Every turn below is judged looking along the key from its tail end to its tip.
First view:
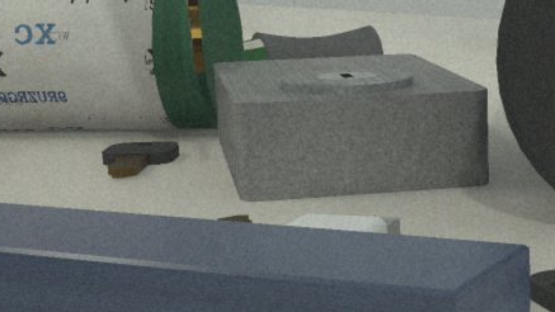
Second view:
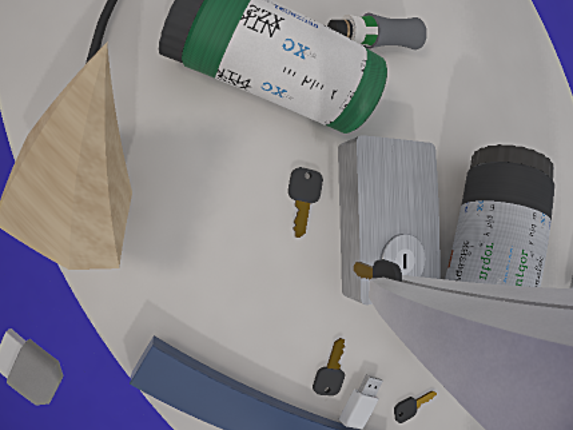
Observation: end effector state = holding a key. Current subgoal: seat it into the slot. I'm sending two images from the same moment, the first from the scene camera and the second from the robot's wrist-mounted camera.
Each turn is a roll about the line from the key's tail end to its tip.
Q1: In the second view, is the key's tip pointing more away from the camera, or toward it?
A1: Away
